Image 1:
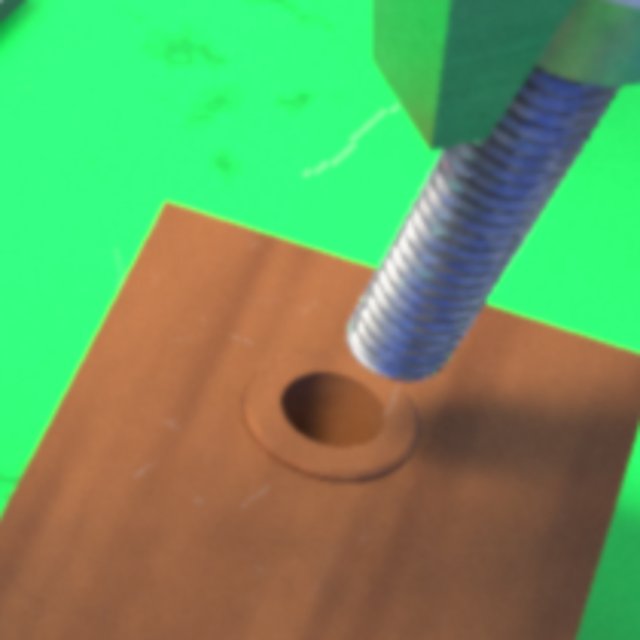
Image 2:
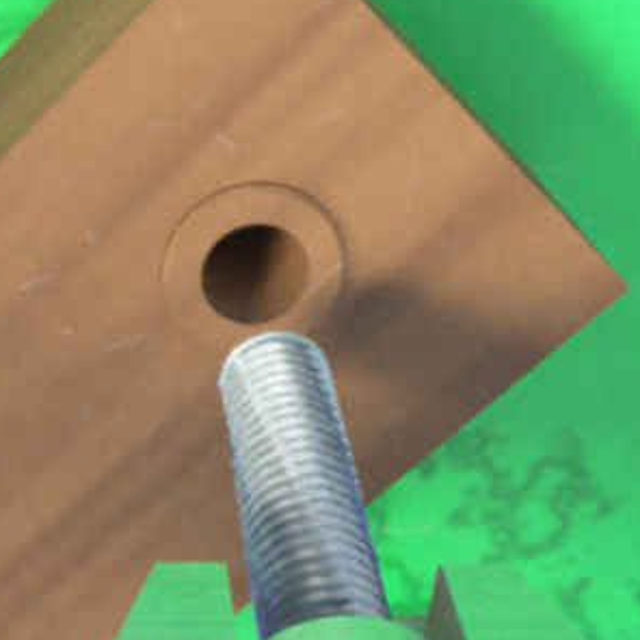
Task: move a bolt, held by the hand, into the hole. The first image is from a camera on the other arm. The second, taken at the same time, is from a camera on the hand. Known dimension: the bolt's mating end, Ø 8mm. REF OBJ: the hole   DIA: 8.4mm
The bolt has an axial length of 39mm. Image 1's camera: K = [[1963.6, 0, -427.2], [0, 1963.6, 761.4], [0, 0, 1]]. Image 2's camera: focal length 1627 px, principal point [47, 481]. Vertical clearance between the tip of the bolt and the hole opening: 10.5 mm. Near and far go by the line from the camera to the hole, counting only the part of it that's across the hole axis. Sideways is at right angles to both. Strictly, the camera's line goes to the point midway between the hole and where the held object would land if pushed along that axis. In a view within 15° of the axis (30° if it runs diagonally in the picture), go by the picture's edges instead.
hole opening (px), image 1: [332, 409]
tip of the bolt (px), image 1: [397, 342]
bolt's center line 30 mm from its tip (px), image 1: [576, 39]
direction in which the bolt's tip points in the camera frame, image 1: [0.01, 0.44, 0.90]
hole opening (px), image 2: [255, 275]
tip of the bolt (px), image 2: [274, 375]
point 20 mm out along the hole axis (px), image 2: [299, 398]
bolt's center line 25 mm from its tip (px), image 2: [321, 610]
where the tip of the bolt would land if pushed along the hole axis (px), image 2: [253, 313]
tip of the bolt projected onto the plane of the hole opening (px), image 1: [352, 436]
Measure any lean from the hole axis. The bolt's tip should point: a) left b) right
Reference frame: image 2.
a
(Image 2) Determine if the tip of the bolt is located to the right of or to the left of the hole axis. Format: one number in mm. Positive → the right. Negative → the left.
-1.1
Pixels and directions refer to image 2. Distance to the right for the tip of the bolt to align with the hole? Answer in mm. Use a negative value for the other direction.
+1.1
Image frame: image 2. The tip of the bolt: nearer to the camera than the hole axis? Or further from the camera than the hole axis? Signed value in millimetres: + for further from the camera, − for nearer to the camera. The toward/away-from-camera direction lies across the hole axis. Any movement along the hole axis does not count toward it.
+3.0
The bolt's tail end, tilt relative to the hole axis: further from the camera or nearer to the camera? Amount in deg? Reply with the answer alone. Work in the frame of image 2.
further, 6°
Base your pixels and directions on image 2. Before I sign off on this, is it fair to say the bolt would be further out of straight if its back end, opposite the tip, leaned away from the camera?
Yes
